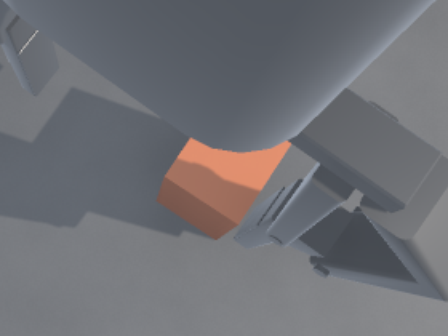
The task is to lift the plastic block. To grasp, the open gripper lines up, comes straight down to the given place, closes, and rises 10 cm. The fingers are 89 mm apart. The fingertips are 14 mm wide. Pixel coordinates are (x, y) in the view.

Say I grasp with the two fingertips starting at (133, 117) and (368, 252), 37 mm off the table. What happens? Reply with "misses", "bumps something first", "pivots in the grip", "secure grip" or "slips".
secure grip
